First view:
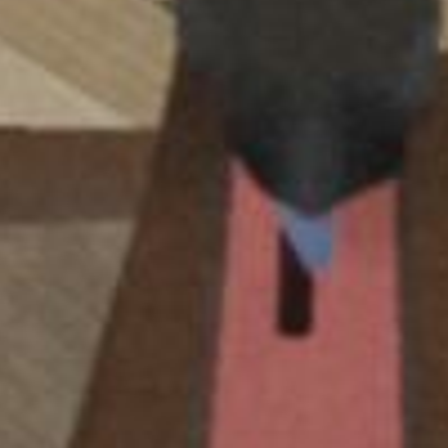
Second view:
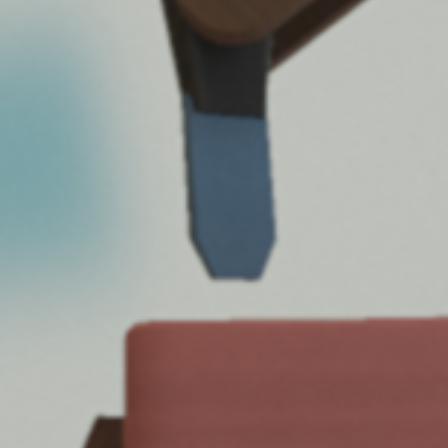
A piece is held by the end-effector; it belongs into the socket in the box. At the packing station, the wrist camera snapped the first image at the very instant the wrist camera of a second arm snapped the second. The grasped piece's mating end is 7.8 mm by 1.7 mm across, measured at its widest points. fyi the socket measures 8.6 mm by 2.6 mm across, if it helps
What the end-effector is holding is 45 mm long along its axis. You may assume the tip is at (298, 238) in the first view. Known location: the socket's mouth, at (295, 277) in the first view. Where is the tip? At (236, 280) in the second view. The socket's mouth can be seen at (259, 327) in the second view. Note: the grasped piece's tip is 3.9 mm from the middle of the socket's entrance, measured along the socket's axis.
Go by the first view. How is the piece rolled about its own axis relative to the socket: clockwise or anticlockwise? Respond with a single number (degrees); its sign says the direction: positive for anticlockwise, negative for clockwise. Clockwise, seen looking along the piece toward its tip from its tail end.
29
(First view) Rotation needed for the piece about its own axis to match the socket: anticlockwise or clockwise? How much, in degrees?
29 degrees clockwise
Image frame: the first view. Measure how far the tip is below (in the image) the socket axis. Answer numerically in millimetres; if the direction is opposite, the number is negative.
-1.8
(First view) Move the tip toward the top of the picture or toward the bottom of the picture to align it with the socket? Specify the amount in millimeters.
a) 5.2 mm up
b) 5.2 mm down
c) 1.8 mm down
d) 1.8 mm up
c
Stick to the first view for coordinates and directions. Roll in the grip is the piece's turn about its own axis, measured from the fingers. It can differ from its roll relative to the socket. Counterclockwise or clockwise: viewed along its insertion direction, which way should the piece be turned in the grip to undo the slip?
It should be turned clockwise in the grip.
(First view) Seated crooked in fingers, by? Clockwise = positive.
-29°
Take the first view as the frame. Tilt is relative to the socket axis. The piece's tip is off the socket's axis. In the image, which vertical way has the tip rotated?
Down
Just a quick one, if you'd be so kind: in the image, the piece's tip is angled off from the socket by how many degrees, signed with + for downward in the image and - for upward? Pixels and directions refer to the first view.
+3°
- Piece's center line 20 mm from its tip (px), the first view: (299, 132)
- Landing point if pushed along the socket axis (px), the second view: (236, 327)
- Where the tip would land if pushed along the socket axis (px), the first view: (298, 252)
